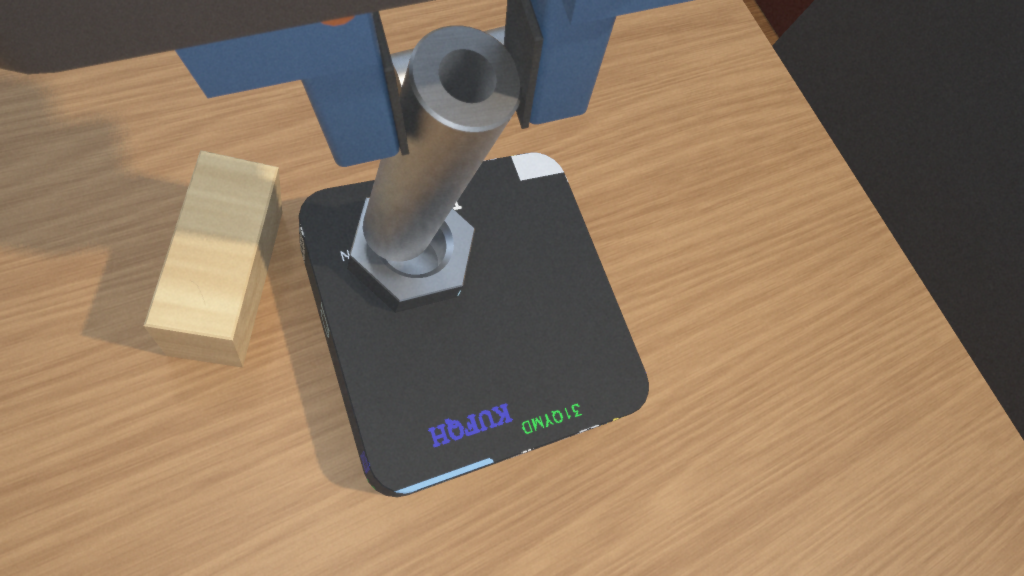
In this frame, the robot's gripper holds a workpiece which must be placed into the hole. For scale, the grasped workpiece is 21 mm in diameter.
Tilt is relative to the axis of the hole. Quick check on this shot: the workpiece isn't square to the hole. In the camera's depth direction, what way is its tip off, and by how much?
Away from the camera, 6.7°
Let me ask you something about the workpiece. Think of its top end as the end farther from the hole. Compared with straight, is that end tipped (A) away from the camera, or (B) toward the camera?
B
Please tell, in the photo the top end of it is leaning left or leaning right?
right
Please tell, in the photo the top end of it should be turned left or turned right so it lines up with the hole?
left
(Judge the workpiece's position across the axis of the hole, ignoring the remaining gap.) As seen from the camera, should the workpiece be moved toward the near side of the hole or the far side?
far
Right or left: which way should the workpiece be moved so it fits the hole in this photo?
right
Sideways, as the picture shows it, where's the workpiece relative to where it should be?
Too far left
